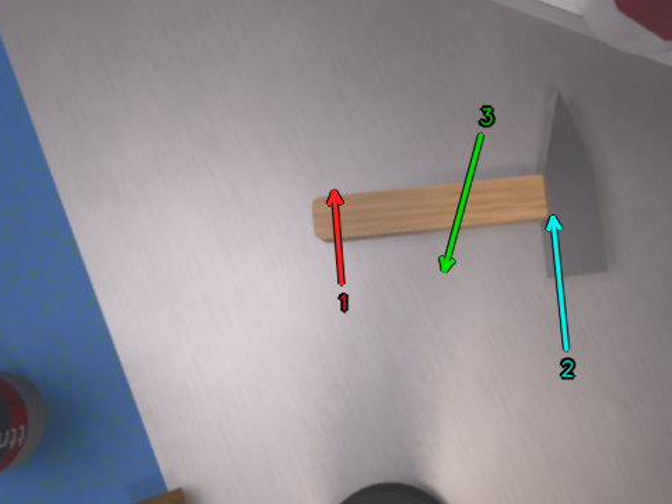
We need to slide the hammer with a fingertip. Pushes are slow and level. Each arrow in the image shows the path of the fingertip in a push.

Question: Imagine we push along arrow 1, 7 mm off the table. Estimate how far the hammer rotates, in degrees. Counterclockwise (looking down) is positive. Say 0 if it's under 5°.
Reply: -16

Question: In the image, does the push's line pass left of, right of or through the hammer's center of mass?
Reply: Left of it

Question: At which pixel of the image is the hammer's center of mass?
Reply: (555, 202)

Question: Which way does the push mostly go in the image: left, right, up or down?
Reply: up

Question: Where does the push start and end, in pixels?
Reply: From (341, 283) to (334, 192)
